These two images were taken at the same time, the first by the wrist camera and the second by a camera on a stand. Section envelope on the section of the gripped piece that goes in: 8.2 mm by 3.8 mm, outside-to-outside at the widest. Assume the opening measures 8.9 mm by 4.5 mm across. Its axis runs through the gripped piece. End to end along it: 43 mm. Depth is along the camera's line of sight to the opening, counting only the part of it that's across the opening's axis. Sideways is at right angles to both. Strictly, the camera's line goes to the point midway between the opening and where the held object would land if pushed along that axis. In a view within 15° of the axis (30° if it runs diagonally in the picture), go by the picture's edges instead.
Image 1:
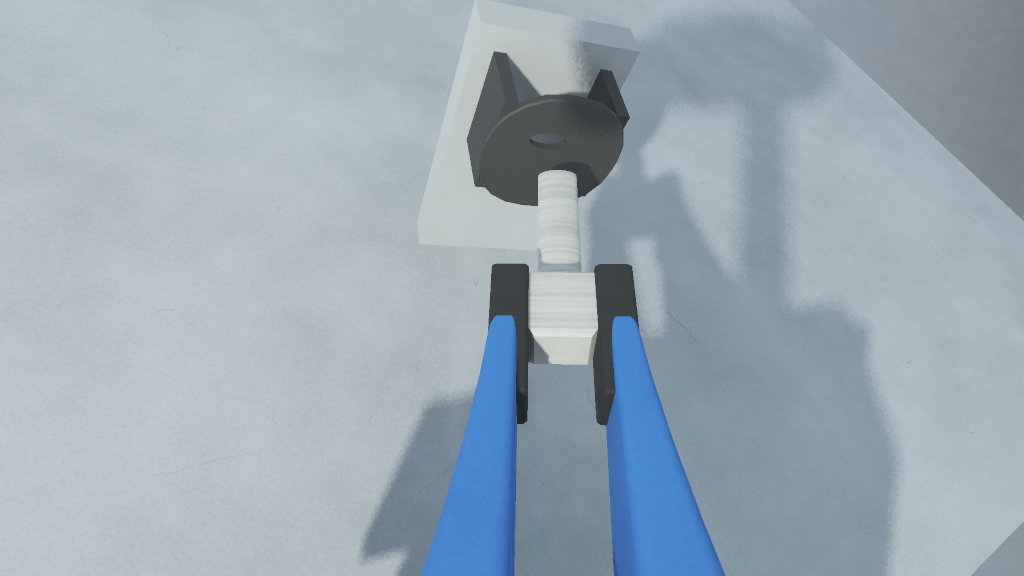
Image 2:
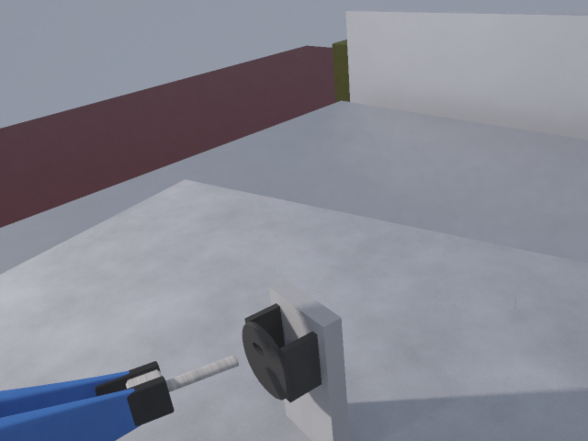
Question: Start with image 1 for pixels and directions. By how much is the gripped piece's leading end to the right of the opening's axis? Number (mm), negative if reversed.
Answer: -0.1

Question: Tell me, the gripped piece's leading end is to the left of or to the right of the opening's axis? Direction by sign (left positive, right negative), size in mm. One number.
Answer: 0.1

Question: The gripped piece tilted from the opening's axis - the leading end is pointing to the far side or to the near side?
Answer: Far side

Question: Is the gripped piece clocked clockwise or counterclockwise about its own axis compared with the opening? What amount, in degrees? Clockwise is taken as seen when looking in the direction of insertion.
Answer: 18° counterclockwise

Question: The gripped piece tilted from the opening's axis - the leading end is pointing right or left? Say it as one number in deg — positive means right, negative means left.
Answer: 10
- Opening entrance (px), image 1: (548, 141)
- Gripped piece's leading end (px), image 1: (557, 176)
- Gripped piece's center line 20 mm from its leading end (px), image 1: (559, 249)
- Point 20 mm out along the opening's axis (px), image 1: (567, 210)
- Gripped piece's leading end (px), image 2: (236, 360)
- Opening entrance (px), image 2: (258, 349)
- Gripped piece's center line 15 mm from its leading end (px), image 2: (200, 373)
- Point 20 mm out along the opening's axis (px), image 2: (215, 371)
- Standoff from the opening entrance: 10.5 mm
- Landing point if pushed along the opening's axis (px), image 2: (258, 349)
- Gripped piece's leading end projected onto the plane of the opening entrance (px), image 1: (547, 141)

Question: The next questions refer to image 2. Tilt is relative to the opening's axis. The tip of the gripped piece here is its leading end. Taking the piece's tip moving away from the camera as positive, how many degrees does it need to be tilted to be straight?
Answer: 8°
